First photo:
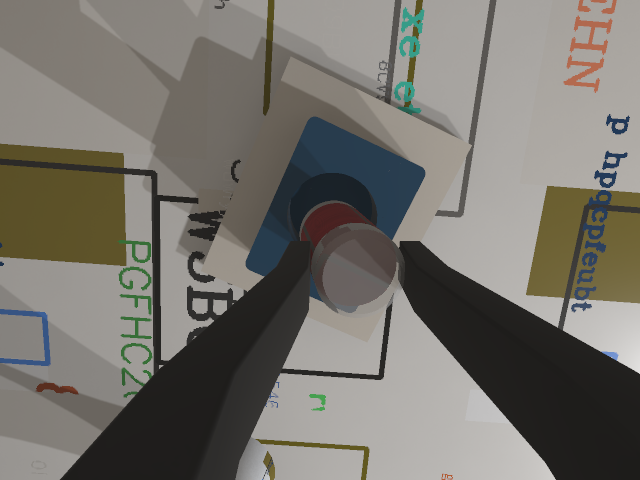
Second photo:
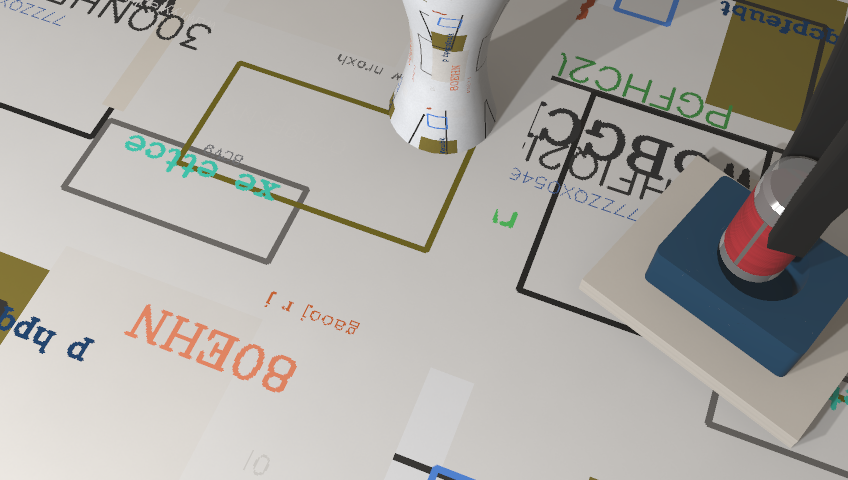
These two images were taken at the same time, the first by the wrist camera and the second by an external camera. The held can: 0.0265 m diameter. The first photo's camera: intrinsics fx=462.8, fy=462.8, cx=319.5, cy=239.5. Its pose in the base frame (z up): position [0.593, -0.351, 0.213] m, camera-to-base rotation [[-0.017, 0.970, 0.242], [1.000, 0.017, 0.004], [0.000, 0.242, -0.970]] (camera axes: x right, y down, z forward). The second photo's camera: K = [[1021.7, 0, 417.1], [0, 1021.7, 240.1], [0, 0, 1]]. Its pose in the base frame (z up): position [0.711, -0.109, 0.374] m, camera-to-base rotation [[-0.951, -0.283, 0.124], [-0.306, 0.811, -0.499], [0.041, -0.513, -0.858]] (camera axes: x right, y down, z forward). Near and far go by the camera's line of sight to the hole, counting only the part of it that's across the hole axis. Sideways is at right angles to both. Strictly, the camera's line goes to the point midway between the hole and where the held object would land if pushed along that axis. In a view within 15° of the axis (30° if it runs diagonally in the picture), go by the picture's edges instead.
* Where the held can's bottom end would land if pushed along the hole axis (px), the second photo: (749,256)
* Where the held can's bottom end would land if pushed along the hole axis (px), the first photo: (332,231)
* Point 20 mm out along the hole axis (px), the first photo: (333,228)
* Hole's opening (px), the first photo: (332,218)
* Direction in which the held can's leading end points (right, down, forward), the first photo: [-0.12, -0.23, 0.96]
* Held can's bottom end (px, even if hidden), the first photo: (332,232)
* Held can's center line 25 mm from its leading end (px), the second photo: (772,226)
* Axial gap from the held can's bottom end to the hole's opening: 3 mm
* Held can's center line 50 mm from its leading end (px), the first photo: (357,269)
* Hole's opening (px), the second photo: (763,260)
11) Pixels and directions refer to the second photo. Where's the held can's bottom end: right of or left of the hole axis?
Left
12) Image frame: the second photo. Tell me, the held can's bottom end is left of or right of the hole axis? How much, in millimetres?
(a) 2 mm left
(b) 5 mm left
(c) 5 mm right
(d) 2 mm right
b
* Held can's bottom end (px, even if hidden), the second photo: (751,252)
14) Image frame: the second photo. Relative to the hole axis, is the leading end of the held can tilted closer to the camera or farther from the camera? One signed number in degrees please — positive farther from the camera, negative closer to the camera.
7
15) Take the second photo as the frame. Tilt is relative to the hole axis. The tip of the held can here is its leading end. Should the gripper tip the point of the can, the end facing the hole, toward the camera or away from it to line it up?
Toward the camera
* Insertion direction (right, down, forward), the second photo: [-0.04, 0.51, 0.86]
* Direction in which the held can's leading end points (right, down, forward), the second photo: [-0.01, 0.41, 0.91]
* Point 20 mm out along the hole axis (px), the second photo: (780,233)
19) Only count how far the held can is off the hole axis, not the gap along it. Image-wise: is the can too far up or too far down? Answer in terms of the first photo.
Too far down
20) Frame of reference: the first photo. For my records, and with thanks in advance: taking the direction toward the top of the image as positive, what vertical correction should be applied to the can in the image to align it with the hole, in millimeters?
+5 mm
